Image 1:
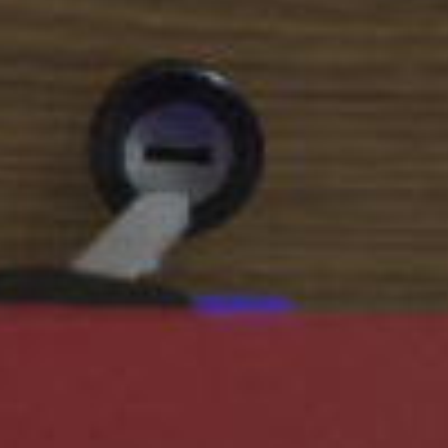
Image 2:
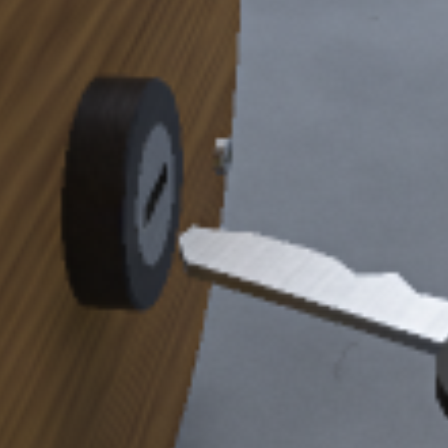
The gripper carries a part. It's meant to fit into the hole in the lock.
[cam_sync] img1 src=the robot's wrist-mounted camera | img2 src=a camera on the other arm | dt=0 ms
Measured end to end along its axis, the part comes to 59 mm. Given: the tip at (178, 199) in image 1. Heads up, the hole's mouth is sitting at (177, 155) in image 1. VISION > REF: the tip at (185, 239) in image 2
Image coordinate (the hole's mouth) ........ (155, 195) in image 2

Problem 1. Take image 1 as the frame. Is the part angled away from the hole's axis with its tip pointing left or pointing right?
Right
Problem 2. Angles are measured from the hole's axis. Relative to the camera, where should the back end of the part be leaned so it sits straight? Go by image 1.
Away from the camera
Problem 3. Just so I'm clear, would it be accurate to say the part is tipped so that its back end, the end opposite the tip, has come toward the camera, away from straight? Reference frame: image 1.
Yes
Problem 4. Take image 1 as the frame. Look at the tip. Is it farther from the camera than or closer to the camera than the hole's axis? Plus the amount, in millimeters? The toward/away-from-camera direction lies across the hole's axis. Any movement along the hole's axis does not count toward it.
Farther, 5.2 mm
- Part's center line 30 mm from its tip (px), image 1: (110, 277)
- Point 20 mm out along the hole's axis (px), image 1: (193, 202)
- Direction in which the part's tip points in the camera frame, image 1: [0.33, -0.31, 0.89]
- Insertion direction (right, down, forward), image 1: [-0.02, -0.34, 0.94]
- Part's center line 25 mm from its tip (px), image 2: (395, 304)
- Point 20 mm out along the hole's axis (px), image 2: (345, 208)
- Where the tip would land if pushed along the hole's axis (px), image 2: (159, 237)
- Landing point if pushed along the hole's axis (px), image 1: (176, 193)
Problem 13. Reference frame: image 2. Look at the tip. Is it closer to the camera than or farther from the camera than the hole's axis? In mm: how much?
Farther, 3.2 mm
